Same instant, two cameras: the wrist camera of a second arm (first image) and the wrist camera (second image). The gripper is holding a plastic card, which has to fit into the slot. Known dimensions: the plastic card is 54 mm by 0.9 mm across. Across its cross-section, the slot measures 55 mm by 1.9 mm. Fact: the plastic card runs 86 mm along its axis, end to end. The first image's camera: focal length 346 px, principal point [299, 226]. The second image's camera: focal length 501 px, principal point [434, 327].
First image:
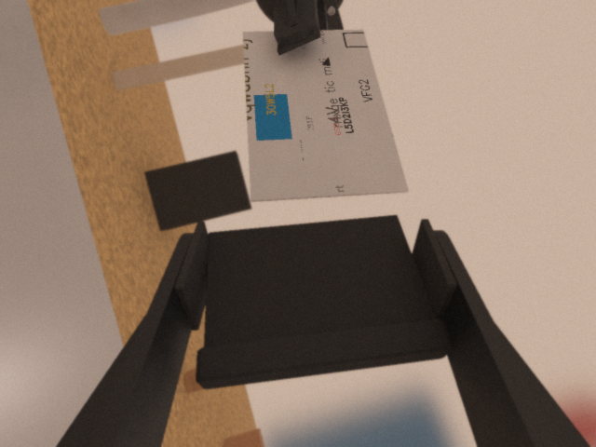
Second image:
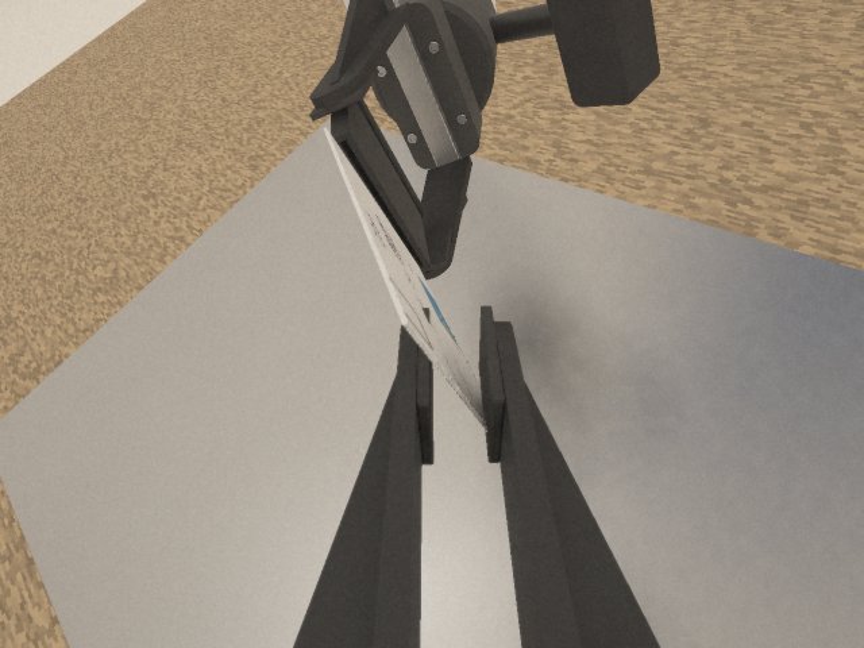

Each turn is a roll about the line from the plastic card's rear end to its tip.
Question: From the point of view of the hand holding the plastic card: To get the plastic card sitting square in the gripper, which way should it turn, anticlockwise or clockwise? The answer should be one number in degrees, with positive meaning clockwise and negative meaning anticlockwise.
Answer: 24.5
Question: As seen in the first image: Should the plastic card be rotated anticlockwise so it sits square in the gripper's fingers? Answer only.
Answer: Yes
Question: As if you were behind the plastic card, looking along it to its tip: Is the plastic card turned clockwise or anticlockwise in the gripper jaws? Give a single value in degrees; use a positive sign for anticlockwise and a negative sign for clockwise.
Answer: 24.5
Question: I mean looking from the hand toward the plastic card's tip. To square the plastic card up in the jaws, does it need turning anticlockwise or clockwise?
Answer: Clockwise
